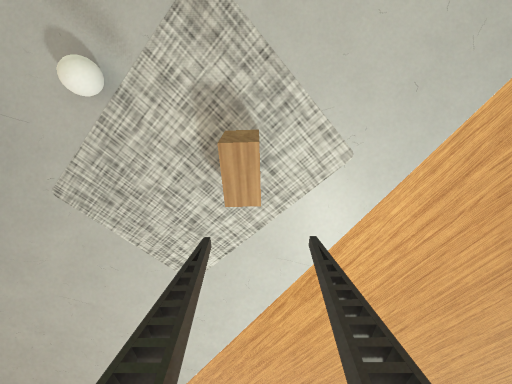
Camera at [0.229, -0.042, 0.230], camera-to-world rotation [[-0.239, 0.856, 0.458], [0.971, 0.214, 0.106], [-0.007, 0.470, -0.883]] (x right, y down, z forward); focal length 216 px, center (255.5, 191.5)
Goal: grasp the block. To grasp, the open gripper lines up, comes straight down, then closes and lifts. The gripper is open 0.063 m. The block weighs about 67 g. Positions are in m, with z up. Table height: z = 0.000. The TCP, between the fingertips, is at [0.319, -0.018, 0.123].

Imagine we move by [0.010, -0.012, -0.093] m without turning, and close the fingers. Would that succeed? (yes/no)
yes

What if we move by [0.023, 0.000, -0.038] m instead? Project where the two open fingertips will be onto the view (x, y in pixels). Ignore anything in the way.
[215, 231] and [289, 231]

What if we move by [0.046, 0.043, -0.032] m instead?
[258, 265] and [329, 264]

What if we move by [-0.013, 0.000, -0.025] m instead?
[220, 205] and [307, 203]

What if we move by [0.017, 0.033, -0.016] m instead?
[254, 253] and [337, 252]
